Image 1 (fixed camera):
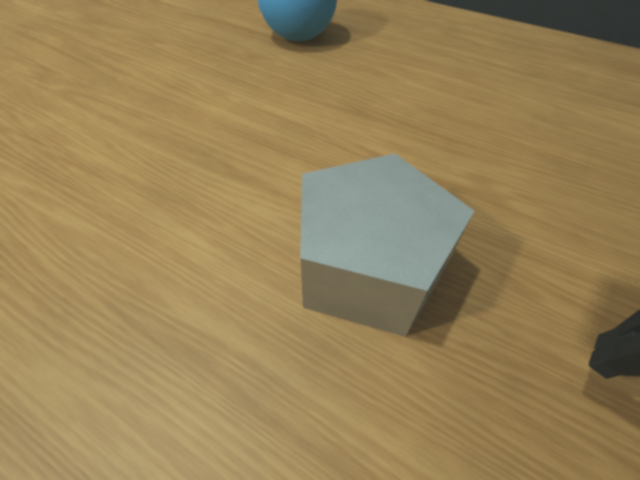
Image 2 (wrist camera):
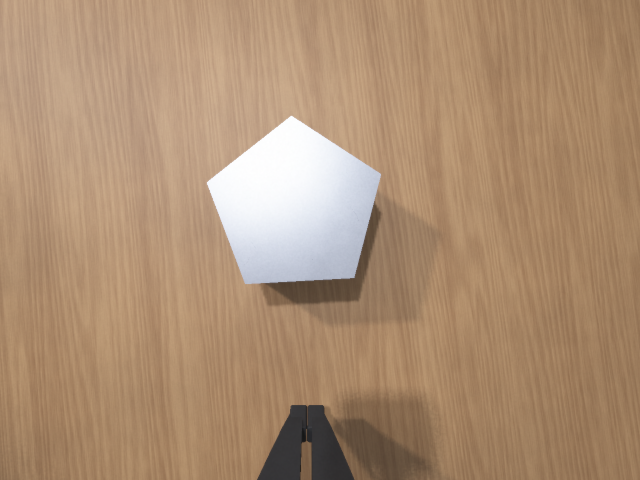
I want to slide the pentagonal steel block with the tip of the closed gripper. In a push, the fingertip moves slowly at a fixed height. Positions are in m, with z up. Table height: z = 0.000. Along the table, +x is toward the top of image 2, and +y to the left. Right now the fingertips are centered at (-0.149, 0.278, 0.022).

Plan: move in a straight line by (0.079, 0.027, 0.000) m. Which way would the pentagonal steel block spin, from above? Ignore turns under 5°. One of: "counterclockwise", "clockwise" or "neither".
clockwise

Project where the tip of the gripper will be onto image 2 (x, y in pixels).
(252, 245)

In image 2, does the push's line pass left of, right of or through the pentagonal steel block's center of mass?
Left of it
